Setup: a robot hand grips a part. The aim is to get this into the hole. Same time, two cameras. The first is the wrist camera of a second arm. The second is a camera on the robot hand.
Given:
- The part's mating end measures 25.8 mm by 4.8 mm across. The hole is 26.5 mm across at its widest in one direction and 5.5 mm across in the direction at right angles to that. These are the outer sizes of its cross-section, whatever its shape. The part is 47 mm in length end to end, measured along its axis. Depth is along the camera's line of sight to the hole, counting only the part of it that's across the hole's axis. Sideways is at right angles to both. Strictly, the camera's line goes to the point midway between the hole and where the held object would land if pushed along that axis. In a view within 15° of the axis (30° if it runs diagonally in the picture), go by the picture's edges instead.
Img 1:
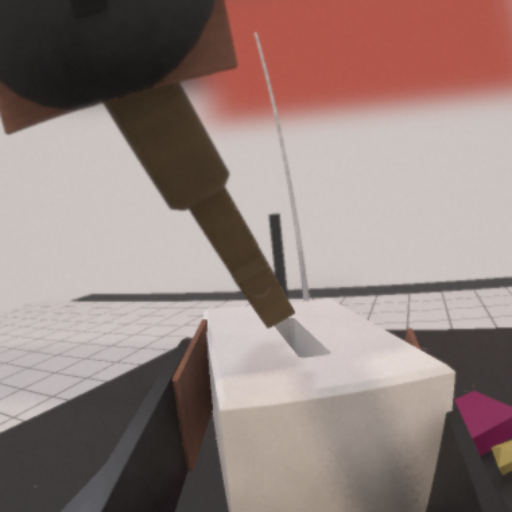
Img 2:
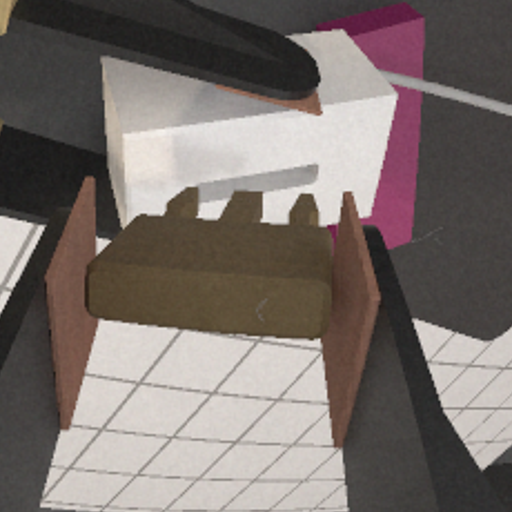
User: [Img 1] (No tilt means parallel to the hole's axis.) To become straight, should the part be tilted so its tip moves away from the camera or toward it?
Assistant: It should be tilted so its tip moves toward the camera.
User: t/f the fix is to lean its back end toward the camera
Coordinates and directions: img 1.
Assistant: false
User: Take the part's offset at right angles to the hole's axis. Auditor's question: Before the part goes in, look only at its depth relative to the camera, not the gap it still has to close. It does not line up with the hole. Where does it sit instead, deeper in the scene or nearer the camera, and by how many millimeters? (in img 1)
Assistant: Nearer the camera, 7.6 mm
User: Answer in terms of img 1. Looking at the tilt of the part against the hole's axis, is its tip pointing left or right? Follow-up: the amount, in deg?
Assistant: 22° right
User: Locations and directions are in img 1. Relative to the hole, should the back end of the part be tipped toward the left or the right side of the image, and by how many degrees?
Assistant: Toward the right side, 22 degrees
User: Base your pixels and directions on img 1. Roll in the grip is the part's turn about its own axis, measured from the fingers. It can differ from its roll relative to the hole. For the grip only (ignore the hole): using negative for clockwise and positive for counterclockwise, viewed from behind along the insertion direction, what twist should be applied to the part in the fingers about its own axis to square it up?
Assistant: -2°
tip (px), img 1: [260, 279]
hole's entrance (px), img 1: [296, 334]
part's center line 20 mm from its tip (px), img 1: [202, 181]
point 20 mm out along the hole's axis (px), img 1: [292, 228]
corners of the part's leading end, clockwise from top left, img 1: [233, 252], [256, 239], [296, 313], [267, 329]
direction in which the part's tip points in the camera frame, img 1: [0.40, 0.73, 0.55]
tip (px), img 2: [248, 203]
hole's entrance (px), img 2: [257, 183]
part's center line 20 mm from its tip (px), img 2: [233, 237]
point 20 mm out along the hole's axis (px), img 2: [292, 254]
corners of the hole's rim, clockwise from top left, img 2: [194, 183], [319, 162], [316, 183], [193, 204]
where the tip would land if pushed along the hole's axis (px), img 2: [229, 161]
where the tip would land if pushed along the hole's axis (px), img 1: [264, 348]
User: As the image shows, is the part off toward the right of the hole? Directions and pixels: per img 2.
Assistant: No
